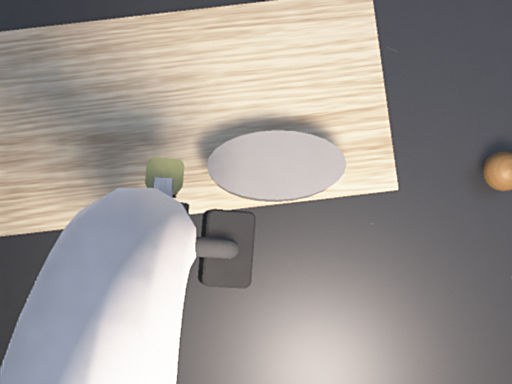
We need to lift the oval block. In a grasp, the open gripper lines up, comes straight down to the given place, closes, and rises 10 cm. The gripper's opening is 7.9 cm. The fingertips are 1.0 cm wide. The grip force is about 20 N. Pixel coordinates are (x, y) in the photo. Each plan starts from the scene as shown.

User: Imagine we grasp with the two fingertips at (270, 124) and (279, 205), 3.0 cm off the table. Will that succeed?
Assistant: Yes.

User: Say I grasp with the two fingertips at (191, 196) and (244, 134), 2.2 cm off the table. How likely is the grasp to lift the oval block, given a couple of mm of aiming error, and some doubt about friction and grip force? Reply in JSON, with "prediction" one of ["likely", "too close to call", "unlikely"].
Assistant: {"prediction": "unlikely"}

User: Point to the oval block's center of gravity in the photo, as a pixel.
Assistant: (276, 167)

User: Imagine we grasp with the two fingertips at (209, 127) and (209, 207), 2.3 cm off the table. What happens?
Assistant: It slips out as the fingers close.

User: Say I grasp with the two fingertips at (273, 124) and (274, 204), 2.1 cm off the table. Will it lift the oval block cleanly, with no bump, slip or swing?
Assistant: Yes

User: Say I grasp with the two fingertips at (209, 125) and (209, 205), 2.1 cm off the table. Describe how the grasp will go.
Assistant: It slips out as the fingers close.

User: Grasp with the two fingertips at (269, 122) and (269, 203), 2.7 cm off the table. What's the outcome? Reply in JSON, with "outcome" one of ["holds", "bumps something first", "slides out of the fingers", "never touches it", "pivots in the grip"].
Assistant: {"outcome": "holds"}

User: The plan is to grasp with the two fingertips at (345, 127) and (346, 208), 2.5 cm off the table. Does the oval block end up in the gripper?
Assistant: No

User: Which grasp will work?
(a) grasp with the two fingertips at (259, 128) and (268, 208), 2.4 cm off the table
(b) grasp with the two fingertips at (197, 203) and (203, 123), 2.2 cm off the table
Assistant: (a)

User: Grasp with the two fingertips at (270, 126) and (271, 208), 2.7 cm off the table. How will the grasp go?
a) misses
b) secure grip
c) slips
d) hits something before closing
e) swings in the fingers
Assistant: b

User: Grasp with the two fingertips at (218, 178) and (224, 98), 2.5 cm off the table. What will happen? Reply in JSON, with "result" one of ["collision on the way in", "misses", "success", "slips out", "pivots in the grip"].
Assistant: {"result": "collision on the way in"}

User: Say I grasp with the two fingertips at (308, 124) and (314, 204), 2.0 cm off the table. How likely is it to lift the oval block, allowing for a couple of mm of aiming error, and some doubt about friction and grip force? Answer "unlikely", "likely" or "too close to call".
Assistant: likely
